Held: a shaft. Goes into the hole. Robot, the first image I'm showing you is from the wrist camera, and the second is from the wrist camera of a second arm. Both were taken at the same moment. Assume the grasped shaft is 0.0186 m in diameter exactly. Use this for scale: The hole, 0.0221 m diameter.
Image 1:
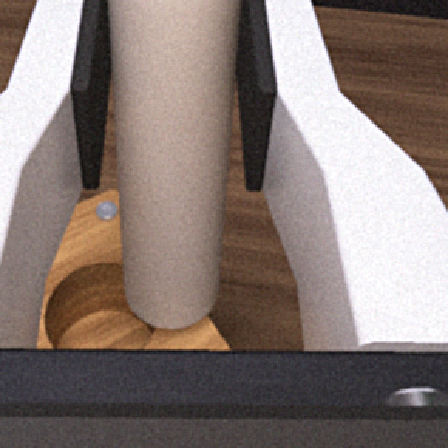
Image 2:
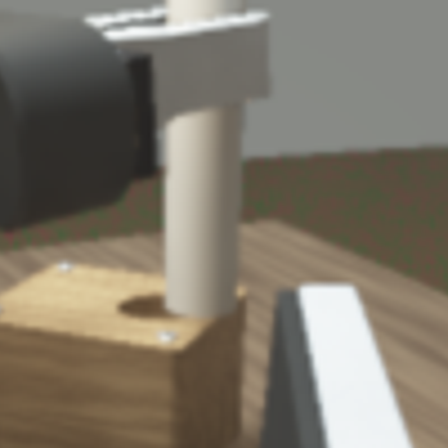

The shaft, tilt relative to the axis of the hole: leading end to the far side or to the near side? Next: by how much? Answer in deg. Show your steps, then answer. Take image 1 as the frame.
Leading end at (171, 283)
50 mm back along its center line: (173, 94)
If it were straight, that would be at (173, 94)
The difference has a component of 0.0 px to the near side
At about 4.47 px/mm, that's 0.0 / 4.47 = 0.0 mm
Its upper end leans asin(0.0 / 50) = 0° that way
So: 0 degrees

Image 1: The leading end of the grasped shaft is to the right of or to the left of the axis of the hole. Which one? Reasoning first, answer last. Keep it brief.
Leading end at (171, 283), hole at (101, 312)
Gap along the axis ≈ 3.5 mm
Pushed straight in, it lands at (171, 293)
Its miss has a component of 70.3 px right
Scale that way ≈ 5.12 px/mm
Offset = 70.3 / 5.12 = 13.7 mm
So: Right

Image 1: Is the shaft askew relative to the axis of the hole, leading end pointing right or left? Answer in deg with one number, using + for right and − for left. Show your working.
Leading end at (171, 283)
50 mm back along its center line: (173, 94)
If it were straight, that would be at (173, 94)
The difference has a component of 0.0 px right
At about 6.5 px/mm, that's 0.0 / 6.5 = 0.0 mm
Its upper end leans asin(0.0 / 50) = 0° that way
So: 0

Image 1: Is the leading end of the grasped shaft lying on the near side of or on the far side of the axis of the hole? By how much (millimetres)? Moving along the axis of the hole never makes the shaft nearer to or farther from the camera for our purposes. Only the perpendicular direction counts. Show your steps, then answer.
Image 1: leading end at (171, 283), hole at (101, 312)
Image 2: leading end at (201, 305), hole at (157, 307)
Let g be the gap along the axis, d the offset away from image 1's camera, and s the offset to the right in image 1
s ≈ 13.7 mm
In image 1 it looks 3.2 mm out along the axis: 0.52 g + 0.85 d - 0.08 s = 3.2
In image 2 it looks 0.6 mm out along the axis: 0.95 g + 0.21 d - 0.24 s = 0.6
Solving: g = 3.4 mm, d = 2.9 mm
So: Far side, 2.9 mm
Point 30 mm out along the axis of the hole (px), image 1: (92, 213)
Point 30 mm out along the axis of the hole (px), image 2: (159, 196)
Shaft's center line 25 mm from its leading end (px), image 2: (203, 210)
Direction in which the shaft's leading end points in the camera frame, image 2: [0.00, 0.92, 0.40]
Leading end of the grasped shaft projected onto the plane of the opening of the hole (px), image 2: (201, 318)
